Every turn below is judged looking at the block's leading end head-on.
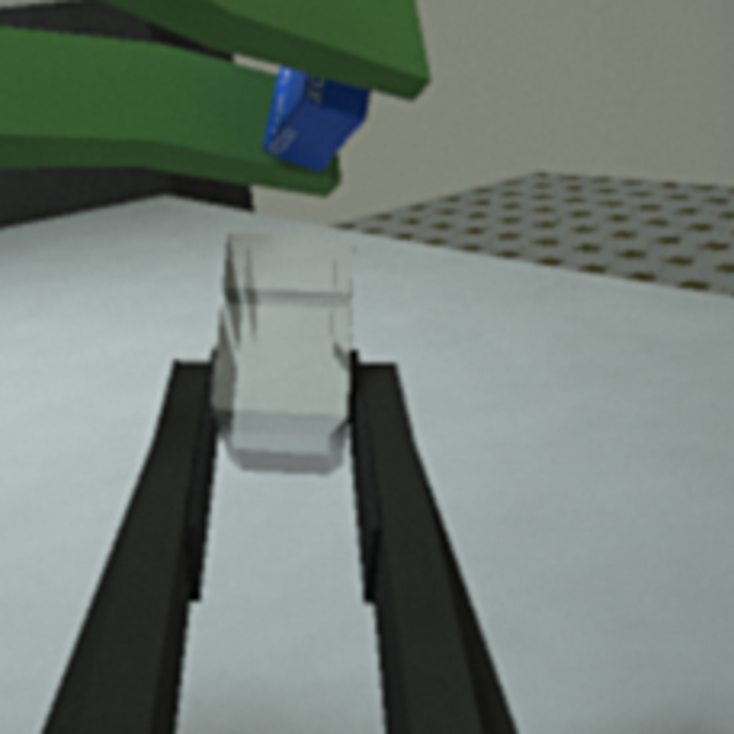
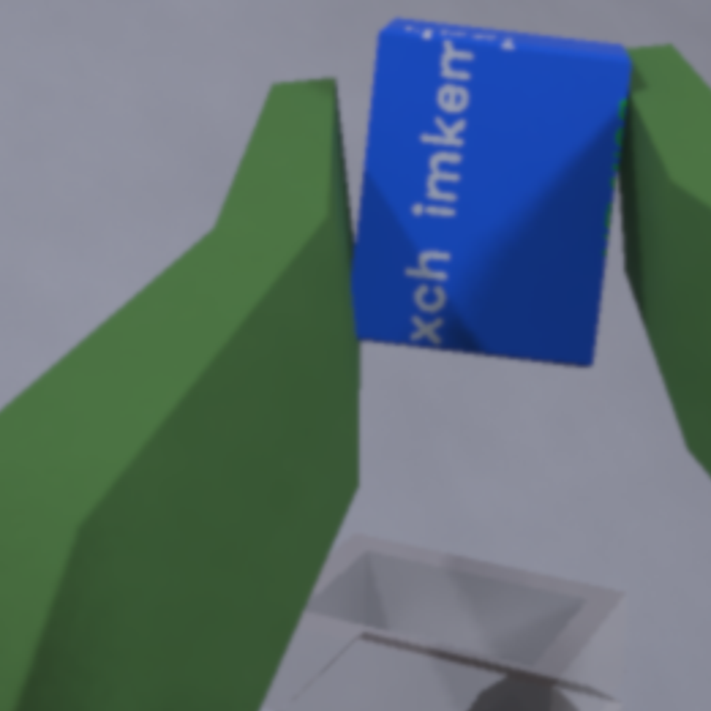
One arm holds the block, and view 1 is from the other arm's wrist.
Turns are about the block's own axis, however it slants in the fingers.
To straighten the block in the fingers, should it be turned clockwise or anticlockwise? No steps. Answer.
clockwise
